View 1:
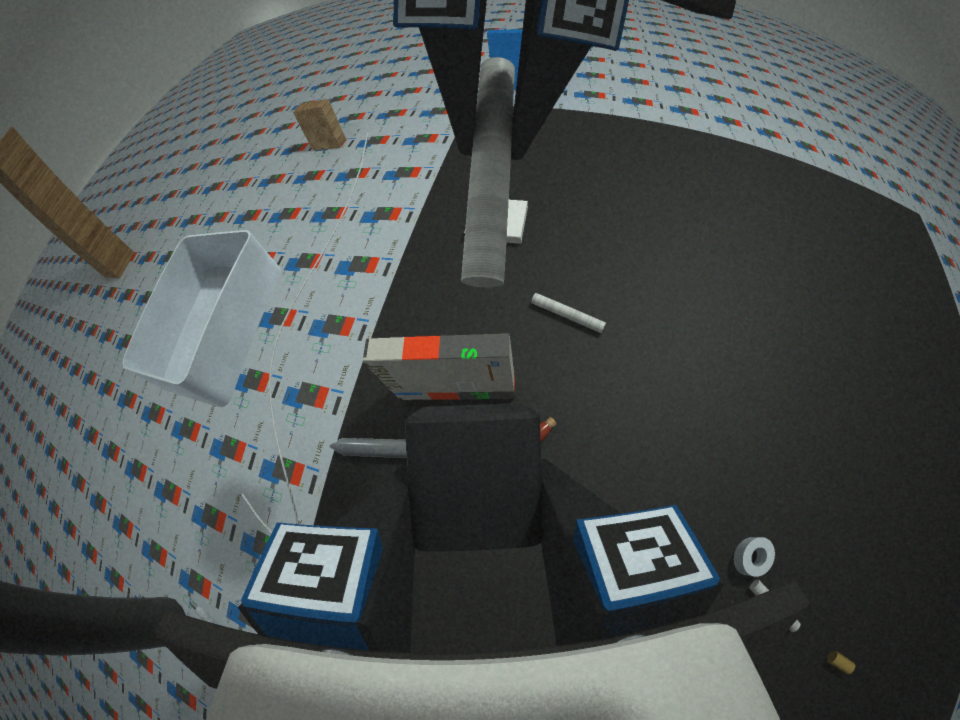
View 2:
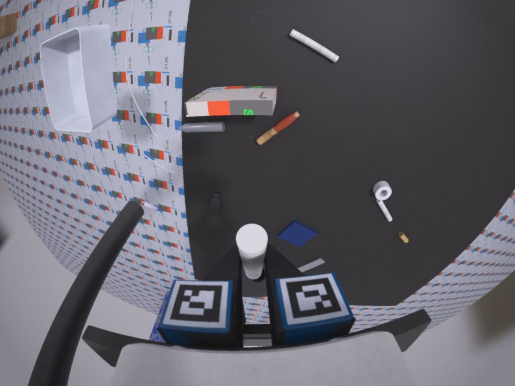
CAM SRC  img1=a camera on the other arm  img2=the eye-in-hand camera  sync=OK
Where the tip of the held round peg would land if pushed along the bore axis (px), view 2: (258, 277)
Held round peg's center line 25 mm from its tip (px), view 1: (489, 188)
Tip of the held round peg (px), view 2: (253, 271)
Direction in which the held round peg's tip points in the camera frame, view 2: [-0.01, 0.51, 0.86]
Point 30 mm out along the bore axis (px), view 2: (253, 267)
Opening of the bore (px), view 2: (257, 274)
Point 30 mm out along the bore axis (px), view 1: (481, 282)
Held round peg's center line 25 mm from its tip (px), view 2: (253, 263)
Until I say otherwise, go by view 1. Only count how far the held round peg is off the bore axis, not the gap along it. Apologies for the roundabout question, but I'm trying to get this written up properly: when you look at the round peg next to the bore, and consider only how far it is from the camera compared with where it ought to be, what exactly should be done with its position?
Move it farther from the camera
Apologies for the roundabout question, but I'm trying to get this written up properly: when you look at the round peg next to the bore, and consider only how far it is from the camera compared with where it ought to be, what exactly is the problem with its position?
It's too close to the camera
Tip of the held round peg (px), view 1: (482, 282)
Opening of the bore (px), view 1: (486, 407)
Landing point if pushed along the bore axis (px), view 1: (487, 408)
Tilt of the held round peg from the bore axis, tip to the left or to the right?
Left
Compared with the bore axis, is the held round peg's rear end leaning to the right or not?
Yes
